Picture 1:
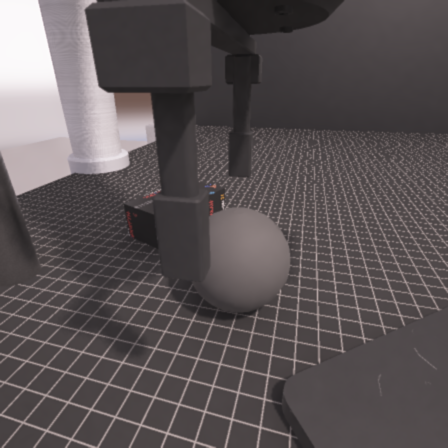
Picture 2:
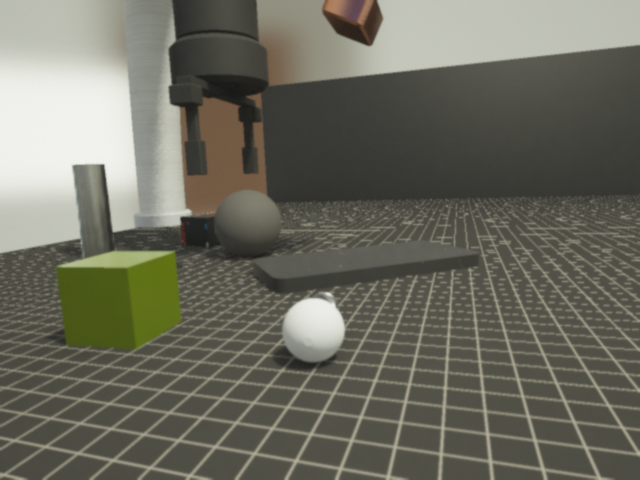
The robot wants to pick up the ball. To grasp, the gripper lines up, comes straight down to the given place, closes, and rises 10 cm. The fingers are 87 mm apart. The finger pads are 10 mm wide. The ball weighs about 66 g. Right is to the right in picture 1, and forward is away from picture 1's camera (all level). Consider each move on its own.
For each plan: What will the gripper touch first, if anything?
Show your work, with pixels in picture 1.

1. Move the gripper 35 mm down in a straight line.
Path of the gripper's tip: [222, 206] to [222, 272]
Height above the table: 74 mm to 39 mm
After 20 mm, a finger hits the ball at [239, 209].
Answer: The ball

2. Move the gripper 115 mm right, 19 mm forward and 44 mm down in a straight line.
Path of the gripper's tip: [222, 206] to [428, 264]
Height above the table: 74 mm to 30 mm
Nothing is in the way.
Answer: Nothing

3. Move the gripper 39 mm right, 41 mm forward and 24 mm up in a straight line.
Path of the gripper's tip: [222, 206] to [296, 133]
Height above the table: 74 mm to 98 mm
Nothing is in the way.
Answer: Nothing

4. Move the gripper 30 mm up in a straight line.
Path of the gripper's tip: [222, 206] to [221, 134]
Height above the table: 74 mm to 104 mm
Nothing is in the way.
Answer: Nothing
